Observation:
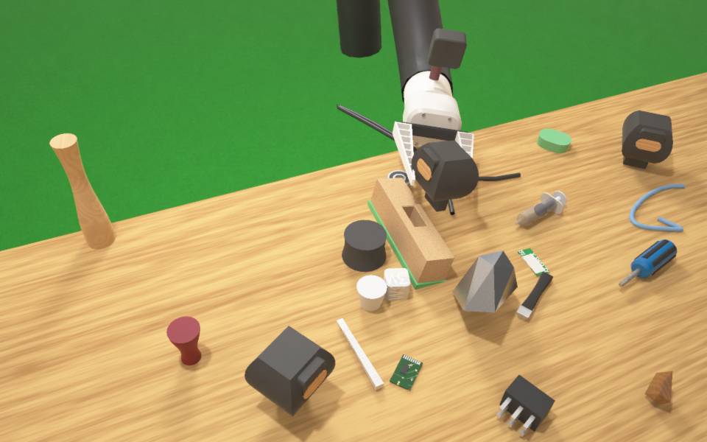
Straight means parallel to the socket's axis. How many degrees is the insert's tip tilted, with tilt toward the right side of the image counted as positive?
5°
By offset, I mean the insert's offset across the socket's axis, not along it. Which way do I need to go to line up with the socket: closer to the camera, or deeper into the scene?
Closer to the camera.
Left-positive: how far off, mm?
-16 mm
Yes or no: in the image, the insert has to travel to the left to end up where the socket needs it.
Yes
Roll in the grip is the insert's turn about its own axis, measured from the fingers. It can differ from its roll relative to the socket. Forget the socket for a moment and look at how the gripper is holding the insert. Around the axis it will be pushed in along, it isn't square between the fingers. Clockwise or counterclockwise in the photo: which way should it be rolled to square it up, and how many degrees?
clockwise, 25 degrees
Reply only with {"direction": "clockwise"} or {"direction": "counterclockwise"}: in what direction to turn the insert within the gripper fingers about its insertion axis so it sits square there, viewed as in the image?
{"direction": "clockwise"}
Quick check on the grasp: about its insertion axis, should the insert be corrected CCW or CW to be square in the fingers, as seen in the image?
CW
